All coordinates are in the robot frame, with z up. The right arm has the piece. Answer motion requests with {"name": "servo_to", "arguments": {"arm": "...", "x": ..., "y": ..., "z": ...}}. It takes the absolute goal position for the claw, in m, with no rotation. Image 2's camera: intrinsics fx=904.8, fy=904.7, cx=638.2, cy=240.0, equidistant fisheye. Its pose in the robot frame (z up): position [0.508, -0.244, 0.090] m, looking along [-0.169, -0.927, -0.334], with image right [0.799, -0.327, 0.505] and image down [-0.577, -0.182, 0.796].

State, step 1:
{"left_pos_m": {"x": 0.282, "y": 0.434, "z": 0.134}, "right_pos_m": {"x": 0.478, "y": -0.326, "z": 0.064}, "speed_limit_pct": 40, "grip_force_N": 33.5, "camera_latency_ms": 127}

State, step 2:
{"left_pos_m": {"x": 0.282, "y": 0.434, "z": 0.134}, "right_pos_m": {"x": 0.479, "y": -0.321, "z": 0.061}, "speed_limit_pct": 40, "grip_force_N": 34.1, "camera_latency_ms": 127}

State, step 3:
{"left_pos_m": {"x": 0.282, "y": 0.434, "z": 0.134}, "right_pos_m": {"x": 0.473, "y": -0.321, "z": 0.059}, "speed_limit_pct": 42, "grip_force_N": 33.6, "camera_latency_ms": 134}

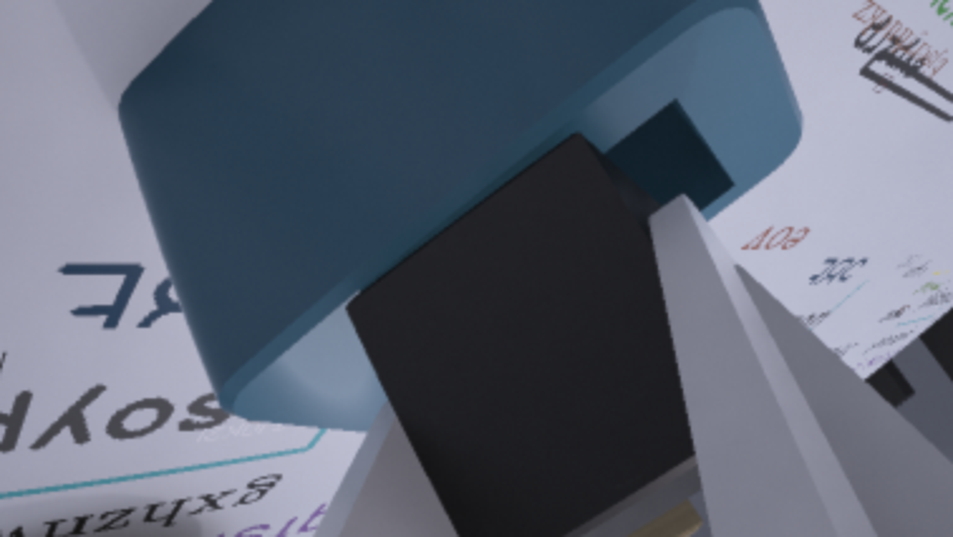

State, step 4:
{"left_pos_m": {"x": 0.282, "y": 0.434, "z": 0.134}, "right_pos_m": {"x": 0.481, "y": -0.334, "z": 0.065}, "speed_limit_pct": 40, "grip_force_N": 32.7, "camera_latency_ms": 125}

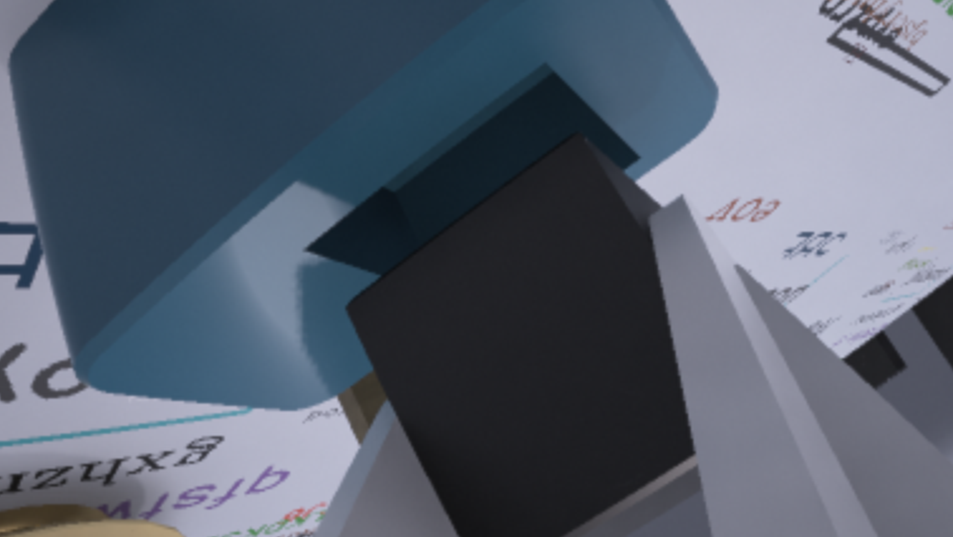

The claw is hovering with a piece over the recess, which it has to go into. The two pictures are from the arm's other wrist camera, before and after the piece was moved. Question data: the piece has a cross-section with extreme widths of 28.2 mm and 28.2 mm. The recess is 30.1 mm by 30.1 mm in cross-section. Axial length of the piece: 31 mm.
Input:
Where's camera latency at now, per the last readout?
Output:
125 ms

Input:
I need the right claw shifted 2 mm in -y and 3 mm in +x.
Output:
{"name": "servo_to", "arguments": {"arm": "right", "x": 0.484, "y": -0.336, "z": 0.065}}

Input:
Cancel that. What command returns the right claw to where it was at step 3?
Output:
{"name": "servo_to", "arguments": {"arm": "right", "x": 0.473, "y": -0.321, "z": 0.059}}
